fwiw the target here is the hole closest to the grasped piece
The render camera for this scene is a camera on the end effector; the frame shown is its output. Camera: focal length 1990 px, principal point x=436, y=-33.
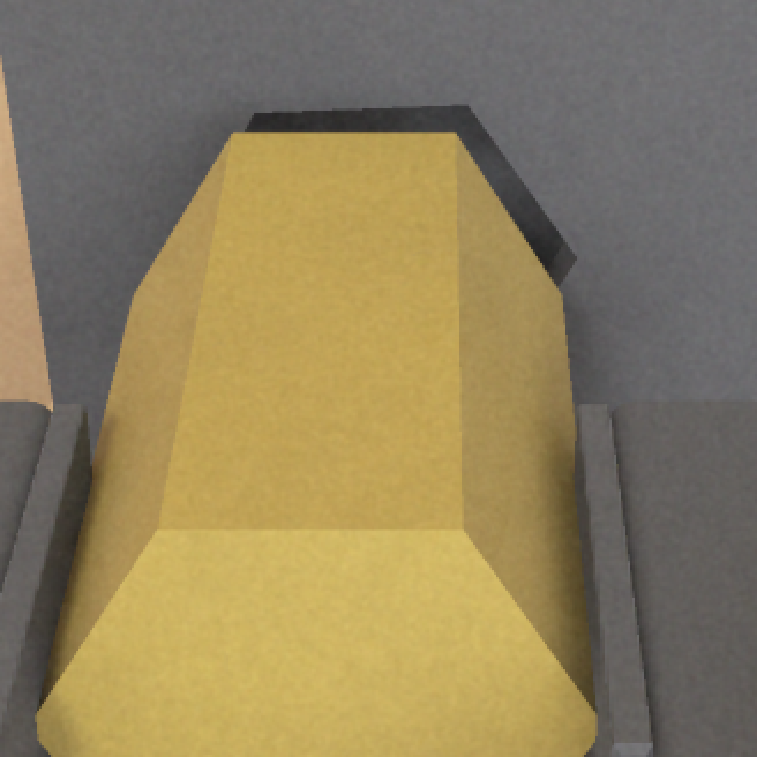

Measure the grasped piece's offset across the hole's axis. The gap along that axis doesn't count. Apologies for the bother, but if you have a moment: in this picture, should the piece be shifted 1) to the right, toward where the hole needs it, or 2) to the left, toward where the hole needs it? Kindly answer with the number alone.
1

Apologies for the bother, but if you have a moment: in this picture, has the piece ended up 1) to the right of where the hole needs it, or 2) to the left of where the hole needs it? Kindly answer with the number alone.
2

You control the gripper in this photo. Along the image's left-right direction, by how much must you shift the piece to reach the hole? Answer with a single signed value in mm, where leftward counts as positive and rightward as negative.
-2 mm

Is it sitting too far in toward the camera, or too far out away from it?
Too far in toward the camera

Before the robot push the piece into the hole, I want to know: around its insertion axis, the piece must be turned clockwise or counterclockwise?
Counterclockwise

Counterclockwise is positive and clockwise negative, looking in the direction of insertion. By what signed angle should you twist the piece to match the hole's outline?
+2.5°
